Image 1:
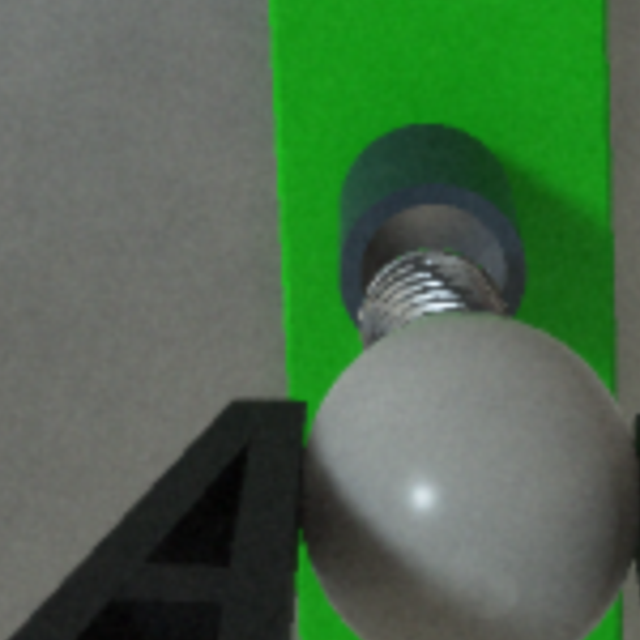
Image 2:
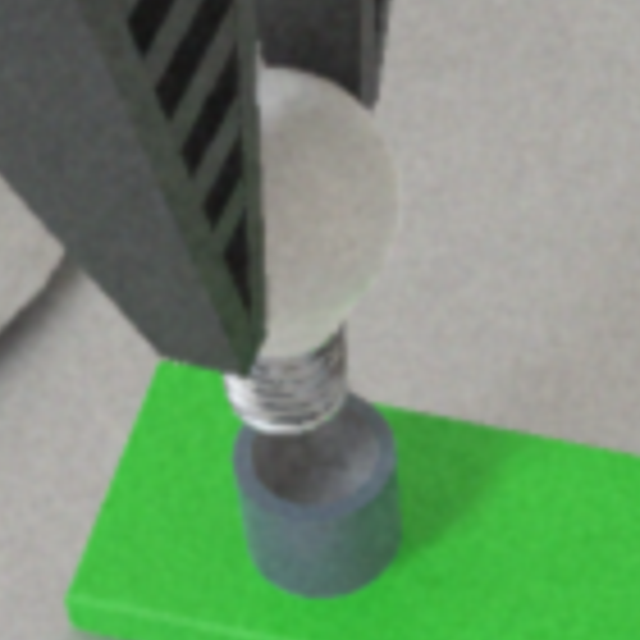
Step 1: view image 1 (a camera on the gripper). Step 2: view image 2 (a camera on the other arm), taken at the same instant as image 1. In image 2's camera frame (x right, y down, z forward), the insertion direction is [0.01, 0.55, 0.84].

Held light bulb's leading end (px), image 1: (431, 314)
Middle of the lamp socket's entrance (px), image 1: (432, 274)
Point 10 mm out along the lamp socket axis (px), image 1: (437, 327)
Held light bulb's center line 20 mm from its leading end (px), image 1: (459, 445)
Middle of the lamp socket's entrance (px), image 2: (313, 452)
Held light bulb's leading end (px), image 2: (287, 387)
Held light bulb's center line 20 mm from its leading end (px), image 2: (274, 247)
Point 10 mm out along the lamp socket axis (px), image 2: (306, 393)
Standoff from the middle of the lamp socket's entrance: 11.2 mm
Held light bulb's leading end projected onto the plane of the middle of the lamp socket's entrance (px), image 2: (296, 453)
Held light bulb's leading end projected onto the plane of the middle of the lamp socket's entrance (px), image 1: (426, 255)
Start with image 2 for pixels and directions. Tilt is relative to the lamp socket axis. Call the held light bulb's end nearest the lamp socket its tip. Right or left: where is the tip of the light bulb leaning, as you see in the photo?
left
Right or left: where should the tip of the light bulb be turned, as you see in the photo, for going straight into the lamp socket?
right
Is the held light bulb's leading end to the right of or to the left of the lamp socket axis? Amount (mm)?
Left, 1.7 mm
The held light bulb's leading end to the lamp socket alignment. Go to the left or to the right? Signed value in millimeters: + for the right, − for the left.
+1.7
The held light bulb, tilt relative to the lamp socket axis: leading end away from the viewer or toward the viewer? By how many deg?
Toward, 3 degrees
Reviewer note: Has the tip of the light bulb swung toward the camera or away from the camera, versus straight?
The tip has swung 3° toward the camera.
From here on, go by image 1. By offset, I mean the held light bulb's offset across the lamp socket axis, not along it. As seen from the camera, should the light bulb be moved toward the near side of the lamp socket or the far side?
far
